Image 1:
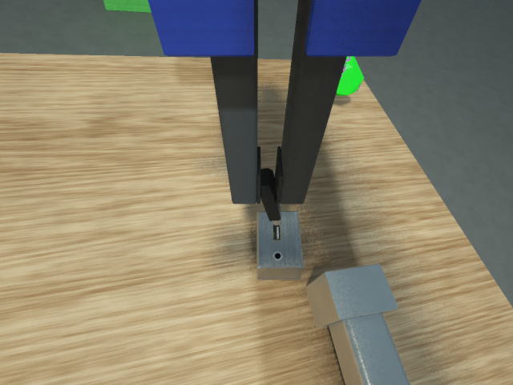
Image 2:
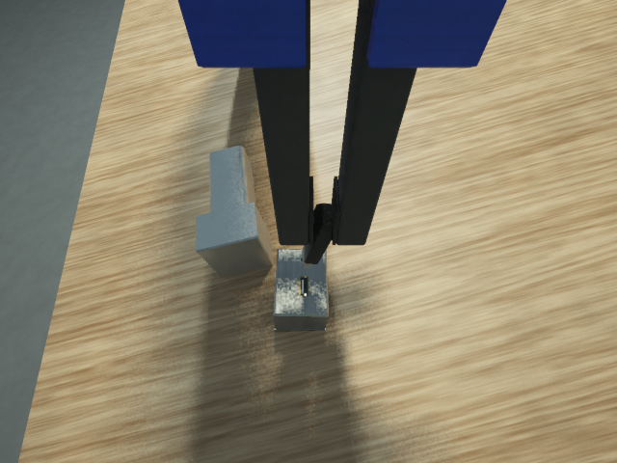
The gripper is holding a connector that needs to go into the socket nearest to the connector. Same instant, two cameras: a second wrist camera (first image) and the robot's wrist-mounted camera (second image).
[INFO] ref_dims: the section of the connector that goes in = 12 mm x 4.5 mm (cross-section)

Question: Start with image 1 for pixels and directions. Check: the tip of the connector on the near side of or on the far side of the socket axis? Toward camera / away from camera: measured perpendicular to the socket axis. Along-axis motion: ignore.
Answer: near side
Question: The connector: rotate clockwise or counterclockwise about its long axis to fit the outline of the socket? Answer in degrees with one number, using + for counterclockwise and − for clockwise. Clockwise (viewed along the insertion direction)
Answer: 0
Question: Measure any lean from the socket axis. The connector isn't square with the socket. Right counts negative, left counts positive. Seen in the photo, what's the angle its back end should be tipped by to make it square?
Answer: -10°
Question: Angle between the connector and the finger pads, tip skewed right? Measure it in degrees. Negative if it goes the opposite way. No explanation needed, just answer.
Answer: 12
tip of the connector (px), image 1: [277, 217]
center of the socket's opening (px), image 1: [276, 232]
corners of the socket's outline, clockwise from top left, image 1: [273, 225], [279, 225], [280, 239], [273, 240]
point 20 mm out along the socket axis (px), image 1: [277, 220]
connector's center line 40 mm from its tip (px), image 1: [266, 182]
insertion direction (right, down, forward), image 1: [0.05, 0.54, 0.84]
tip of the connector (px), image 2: [306, 258]
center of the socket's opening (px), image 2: [304, 286]
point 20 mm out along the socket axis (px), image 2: [305, 272]
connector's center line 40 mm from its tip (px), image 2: [324, 219]
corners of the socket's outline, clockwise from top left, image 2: [300, 277], [307, 277], [307, 295], [300, 295]
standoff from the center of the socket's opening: 31.6 mm
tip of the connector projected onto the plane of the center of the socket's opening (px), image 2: [304, 281]
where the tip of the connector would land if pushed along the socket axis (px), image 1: [276, 236]
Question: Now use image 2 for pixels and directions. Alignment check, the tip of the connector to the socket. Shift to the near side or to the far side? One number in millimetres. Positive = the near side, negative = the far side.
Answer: 3.4
